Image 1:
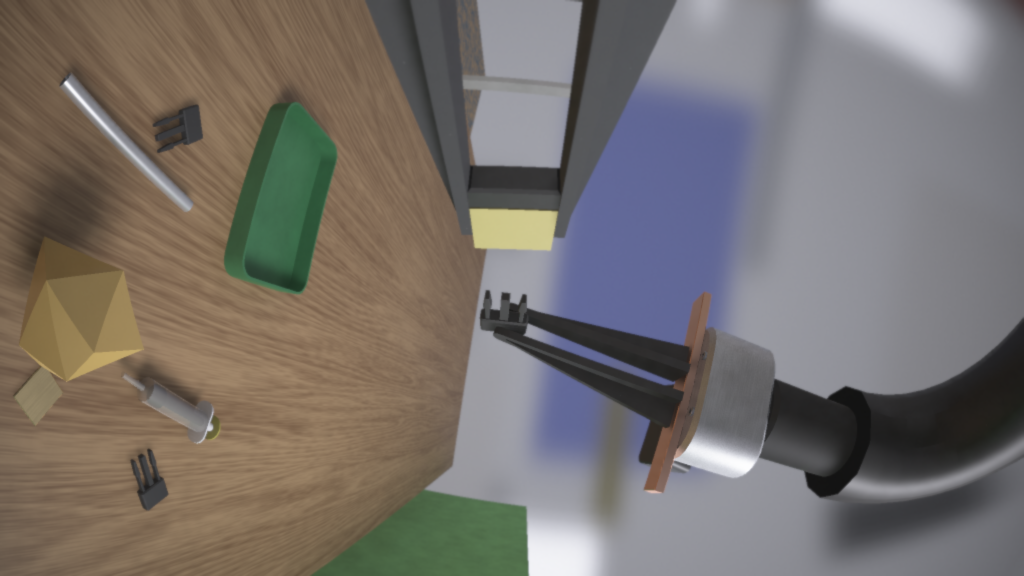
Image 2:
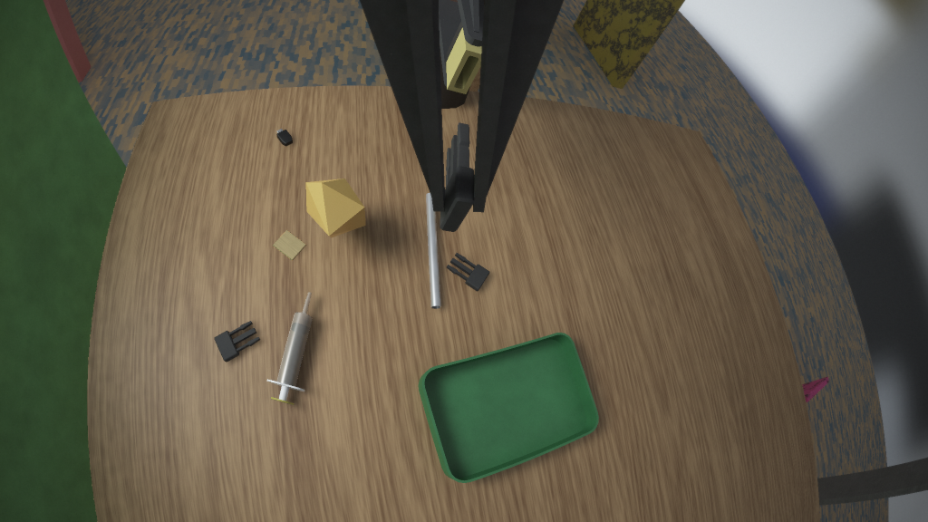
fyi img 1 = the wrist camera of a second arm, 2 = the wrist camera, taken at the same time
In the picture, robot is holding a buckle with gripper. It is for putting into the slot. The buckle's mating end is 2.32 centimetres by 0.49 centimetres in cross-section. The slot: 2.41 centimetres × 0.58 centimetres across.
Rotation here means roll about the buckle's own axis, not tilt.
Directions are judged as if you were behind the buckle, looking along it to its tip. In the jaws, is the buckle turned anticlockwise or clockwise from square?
Clockwise

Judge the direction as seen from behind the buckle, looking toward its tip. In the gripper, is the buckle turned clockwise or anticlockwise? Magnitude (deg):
Clockwise, 16°

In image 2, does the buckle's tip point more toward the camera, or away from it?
Away
